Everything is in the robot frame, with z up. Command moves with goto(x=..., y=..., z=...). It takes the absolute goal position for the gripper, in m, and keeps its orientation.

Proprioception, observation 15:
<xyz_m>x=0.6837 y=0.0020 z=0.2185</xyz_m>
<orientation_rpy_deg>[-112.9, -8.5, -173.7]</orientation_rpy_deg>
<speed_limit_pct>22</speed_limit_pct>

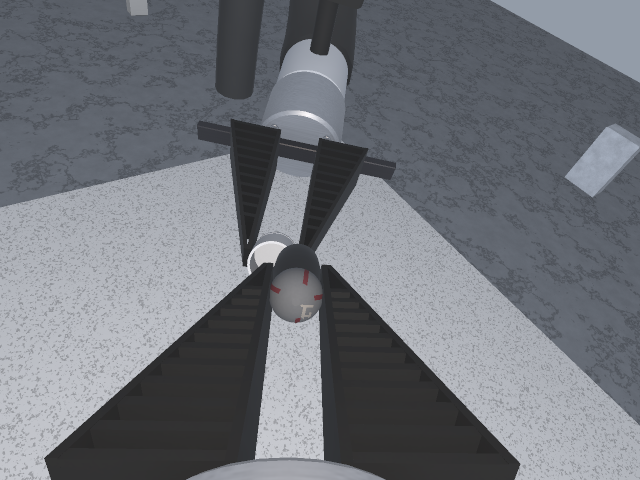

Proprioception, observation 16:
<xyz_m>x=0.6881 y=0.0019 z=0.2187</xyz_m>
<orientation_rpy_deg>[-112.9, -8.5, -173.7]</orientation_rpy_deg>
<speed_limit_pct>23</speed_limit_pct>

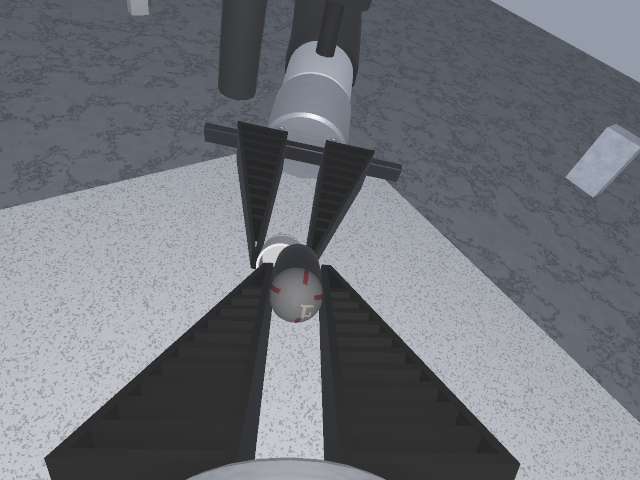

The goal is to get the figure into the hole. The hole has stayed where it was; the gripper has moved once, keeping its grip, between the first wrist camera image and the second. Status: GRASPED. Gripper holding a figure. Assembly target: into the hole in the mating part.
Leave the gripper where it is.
goto(x=0.6881, y=0.0019, z=0.2187)
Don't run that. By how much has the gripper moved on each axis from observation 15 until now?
x=0.0044 y=-0.0001 z=0.0002
